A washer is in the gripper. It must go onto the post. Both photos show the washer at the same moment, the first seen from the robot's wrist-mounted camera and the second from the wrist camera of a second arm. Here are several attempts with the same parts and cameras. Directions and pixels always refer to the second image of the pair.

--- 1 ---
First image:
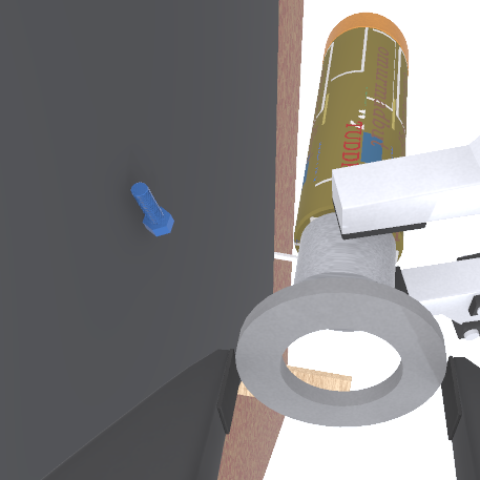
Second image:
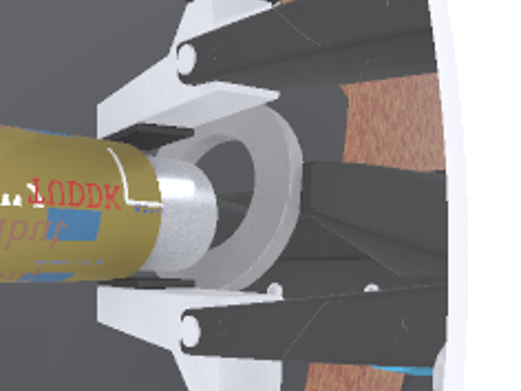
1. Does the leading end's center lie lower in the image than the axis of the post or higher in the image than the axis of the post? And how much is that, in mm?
6 mm higher
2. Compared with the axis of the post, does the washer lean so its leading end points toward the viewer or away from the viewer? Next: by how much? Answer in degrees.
4.8° away
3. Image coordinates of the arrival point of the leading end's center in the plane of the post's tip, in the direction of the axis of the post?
(177, 188)
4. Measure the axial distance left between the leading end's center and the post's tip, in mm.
10

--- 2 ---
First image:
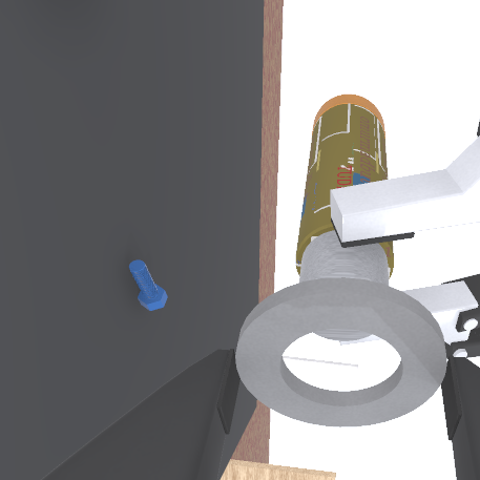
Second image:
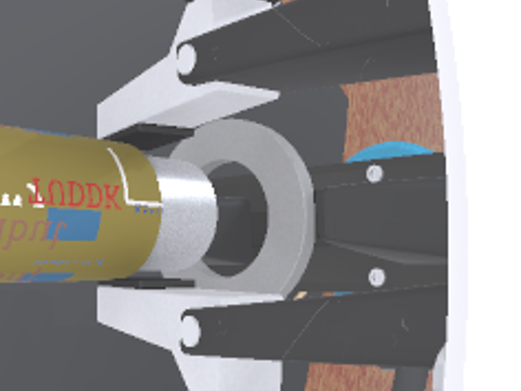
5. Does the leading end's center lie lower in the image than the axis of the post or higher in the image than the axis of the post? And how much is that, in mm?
0 mm
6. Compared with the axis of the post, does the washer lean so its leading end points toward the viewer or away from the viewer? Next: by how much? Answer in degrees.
0.0°
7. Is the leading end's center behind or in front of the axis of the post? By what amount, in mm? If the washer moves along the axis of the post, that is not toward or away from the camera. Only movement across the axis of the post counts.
0 mm
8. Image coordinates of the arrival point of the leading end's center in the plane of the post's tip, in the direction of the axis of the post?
(175, 215)
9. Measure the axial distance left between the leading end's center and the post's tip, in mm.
16
